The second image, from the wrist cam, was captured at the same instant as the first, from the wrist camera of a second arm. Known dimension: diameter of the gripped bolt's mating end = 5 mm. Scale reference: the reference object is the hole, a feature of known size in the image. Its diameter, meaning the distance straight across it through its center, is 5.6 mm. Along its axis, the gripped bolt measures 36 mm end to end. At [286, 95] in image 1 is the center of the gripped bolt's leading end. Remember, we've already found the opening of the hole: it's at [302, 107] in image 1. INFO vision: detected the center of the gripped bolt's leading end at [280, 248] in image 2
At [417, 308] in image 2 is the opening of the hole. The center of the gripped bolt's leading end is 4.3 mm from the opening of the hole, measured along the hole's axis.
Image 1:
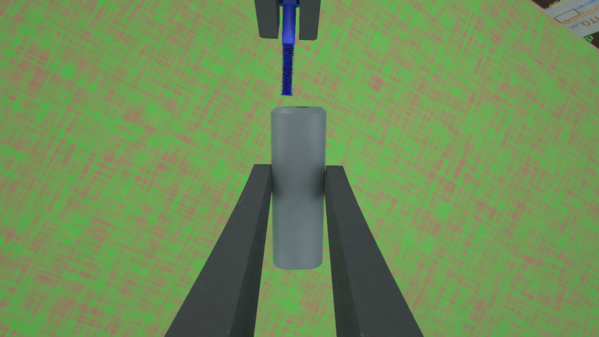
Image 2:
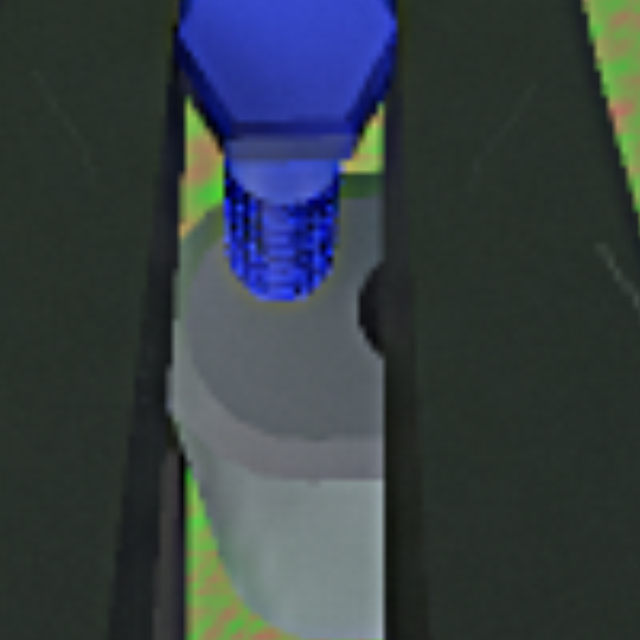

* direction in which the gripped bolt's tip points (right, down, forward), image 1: [-0.04, 0.96, 0.26]
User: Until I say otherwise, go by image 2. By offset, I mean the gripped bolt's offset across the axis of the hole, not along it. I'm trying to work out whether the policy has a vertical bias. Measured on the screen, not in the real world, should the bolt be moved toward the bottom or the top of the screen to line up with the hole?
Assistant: Bottom
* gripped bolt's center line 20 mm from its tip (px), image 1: [288, 40]
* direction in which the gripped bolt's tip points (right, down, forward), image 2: [-0.03, 0.32, 0.95]
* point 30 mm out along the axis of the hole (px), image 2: [423, 147]
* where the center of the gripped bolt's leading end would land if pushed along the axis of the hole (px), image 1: [286, 106]
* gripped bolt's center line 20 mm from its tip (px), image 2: [283, 139]
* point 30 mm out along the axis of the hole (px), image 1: [303, 23]
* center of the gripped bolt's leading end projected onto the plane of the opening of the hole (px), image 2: [283, 269]
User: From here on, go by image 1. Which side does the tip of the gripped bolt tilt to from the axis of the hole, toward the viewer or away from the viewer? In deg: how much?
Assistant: 0°
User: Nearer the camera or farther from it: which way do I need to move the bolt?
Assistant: Nearer the camera.
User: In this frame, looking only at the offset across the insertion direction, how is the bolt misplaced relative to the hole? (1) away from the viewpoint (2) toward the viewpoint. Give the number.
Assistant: 1
